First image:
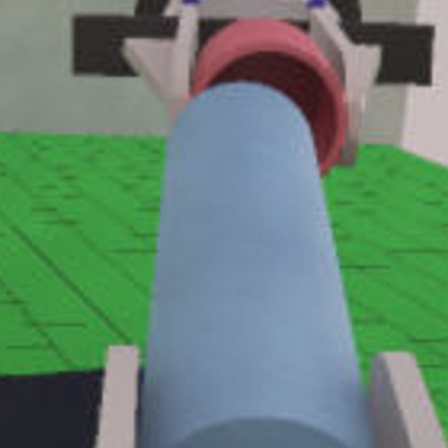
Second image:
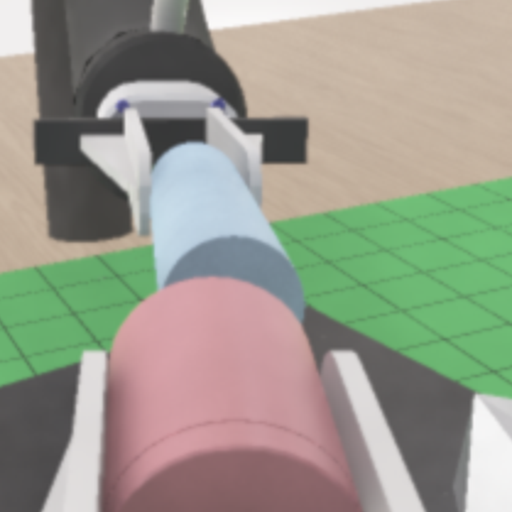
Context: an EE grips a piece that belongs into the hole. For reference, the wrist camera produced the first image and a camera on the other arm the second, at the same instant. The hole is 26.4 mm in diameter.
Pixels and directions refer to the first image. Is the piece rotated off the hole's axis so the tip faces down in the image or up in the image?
up
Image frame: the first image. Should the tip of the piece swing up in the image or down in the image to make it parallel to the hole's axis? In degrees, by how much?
8° down
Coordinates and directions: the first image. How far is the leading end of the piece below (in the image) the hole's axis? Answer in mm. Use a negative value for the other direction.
+1
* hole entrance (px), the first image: [267, 121]
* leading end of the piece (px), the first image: [239, 153]
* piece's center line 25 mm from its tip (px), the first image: [242, 203]
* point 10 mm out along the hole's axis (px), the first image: [269, 129]
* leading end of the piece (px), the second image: [232, 306]
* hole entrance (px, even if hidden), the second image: [209, 370]
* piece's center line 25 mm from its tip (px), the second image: [221, 271]
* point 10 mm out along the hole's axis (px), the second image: [206, 342]
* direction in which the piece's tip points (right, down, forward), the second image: [0.01, 0.26, -0.97]
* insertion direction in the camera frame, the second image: [0.00, 0.38, -0.92]
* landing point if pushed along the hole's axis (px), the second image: [246, 378]
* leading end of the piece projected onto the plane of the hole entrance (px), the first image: [237, 128]
